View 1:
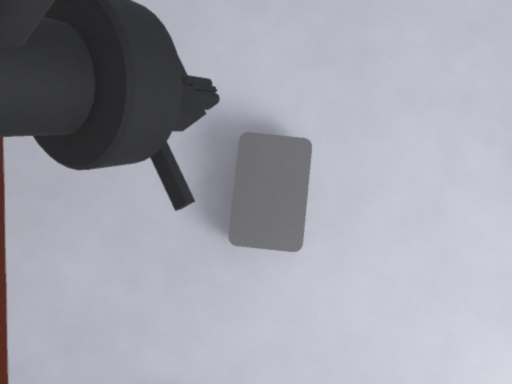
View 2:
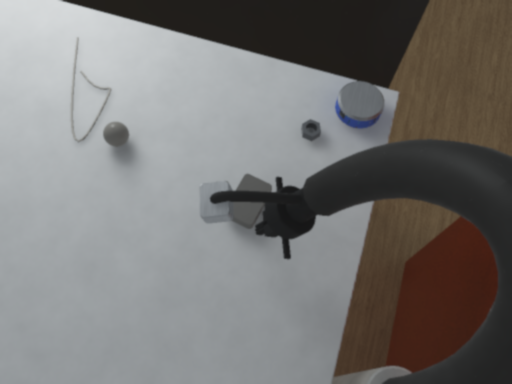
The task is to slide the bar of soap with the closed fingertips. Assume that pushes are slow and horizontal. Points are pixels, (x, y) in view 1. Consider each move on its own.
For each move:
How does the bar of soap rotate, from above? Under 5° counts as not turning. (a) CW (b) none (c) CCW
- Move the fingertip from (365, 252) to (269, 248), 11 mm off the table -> a
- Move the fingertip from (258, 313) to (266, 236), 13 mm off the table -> b
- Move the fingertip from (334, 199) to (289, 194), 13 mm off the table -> b
